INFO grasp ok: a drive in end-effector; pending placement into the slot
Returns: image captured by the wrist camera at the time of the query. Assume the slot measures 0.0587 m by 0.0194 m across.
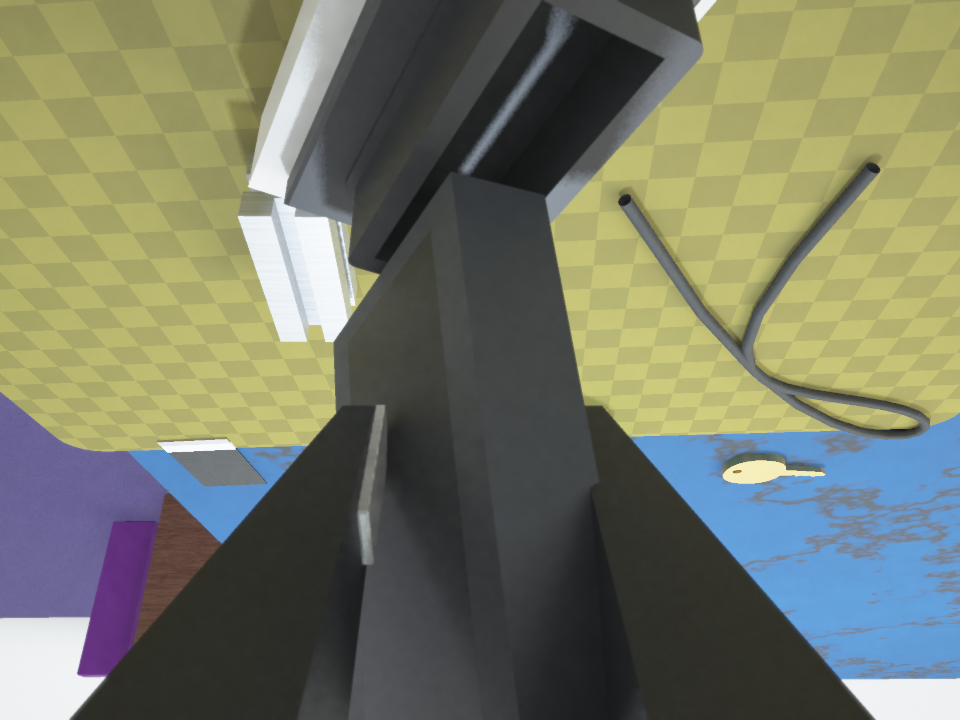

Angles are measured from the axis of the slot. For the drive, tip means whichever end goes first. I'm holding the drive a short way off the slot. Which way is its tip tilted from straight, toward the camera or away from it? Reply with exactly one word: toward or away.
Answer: toward

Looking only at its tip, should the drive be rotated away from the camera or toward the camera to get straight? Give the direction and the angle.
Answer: Away from the camera, 4°

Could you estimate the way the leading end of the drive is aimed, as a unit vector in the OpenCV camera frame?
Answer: [-0.11, -0.89, 0.45]

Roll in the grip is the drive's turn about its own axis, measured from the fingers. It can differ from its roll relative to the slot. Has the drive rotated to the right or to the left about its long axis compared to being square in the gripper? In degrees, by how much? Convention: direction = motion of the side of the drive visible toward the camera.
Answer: 27° right

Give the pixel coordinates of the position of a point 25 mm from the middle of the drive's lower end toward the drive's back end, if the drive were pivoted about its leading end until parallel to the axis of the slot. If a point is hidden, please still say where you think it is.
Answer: (421, 395)

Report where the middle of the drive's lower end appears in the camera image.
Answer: (426, 276)

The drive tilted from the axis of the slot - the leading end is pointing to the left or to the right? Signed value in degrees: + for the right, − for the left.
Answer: -6

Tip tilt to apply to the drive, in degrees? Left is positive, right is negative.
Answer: -6°

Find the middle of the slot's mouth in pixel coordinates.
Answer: (498, 173)

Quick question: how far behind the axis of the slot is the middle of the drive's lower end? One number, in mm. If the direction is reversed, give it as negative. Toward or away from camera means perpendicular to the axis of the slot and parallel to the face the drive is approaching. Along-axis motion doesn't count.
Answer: 25.4

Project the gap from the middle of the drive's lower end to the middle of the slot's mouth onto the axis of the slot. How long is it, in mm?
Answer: 1.6 mm

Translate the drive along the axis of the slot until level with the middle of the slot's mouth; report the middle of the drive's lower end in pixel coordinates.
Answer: (426, 269)
